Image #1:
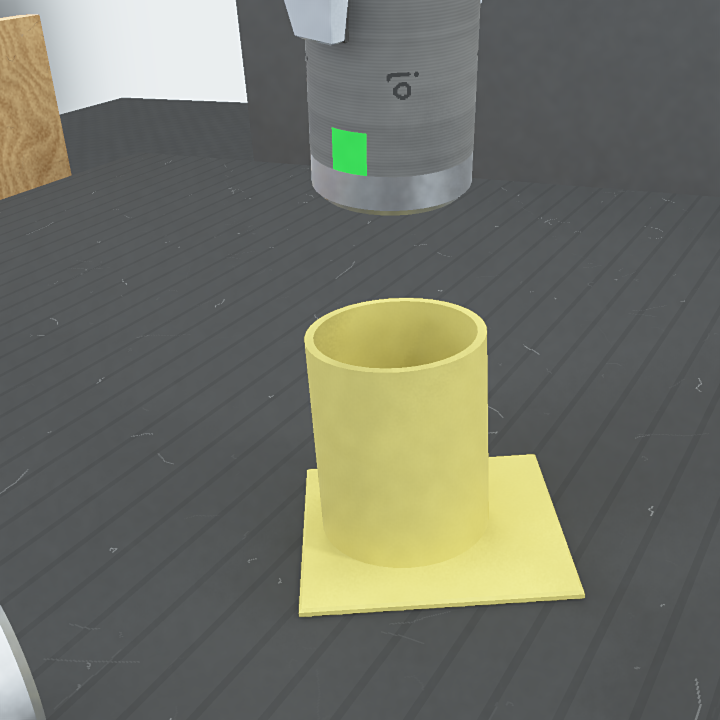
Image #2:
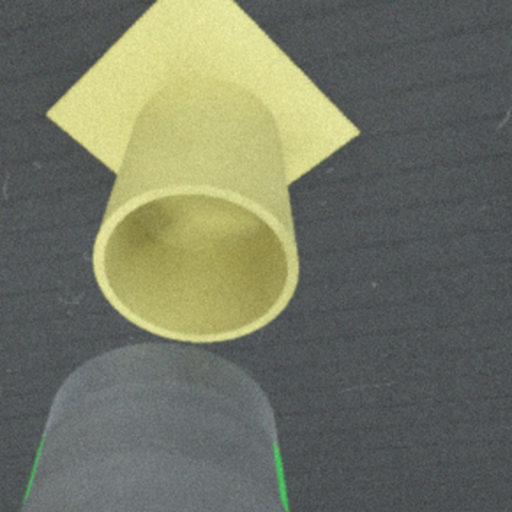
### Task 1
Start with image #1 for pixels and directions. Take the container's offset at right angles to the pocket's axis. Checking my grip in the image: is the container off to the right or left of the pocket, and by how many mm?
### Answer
Right, 1.1 mm
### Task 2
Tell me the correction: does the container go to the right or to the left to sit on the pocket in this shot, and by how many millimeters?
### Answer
To the left, 1.1 millimeters
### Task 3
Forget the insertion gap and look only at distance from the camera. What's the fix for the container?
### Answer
Move it toward the camera.
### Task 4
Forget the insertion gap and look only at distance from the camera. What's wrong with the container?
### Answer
Too far from the camera.
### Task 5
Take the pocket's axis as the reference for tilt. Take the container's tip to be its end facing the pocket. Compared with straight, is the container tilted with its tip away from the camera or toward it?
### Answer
It's tilted with its tip away from the camera.
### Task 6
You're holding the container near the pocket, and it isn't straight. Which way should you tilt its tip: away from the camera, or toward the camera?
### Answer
toward
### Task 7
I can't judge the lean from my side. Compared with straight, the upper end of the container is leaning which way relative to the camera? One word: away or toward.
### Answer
toward
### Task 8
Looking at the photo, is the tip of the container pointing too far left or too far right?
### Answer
It's pointing too far left.
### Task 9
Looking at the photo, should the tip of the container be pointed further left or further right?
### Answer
It should be pointed further right.
